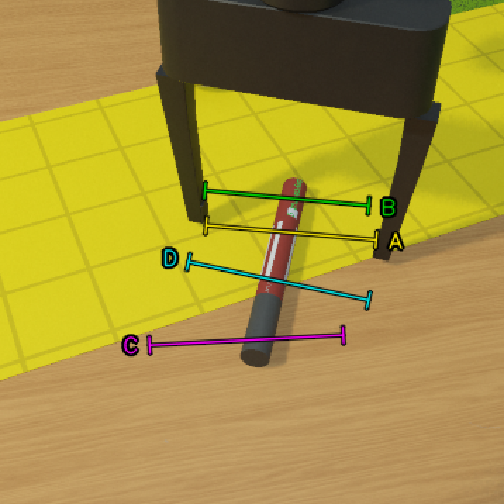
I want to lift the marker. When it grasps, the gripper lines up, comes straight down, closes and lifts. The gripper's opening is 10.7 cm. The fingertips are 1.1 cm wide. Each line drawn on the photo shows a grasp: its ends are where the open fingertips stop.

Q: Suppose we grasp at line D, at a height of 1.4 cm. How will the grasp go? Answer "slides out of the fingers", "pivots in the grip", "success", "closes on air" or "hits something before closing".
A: slides out of the fingers
